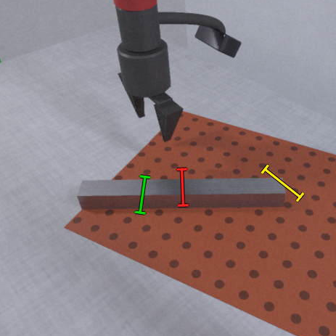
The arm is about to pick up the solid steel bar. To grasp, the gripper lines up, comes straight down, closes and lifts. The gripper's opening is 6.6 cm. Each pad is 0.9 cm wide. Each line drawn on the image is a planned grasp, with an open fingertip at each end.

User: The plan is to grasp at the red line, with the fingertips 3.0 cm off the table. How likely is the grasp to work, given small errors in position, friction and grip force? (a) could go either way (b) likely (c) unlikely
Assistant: c
